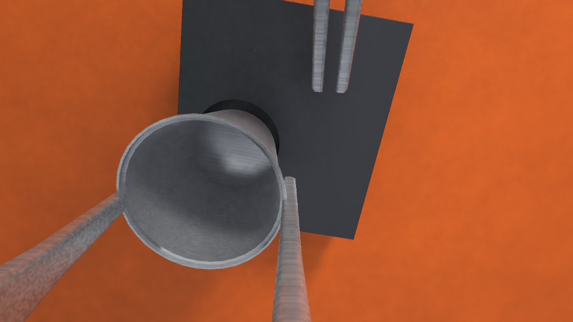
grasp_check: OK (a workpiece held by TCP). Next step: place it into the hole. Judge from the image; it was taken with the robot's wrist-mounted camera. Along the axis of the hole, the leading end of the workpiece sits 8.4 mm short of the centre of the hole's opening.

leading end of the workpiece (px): [234, 151]
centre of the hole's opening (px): [236, 143]
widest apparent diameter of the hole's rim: 88 px
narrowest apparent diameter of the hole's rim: 81 px
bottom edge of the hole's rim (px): [238, 182]
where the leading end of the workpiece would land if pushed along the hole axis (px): [236, 147]
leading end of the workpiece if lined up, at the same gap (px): [233, 146]
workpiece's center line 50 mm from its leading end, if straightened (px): [213, 181]
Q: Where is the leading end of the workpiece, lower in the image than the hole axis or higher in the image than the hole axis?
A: lower
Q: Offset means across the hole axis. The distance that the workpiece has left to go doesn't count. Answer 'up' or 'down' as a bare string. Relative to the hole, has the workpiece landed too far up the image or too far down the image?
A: down
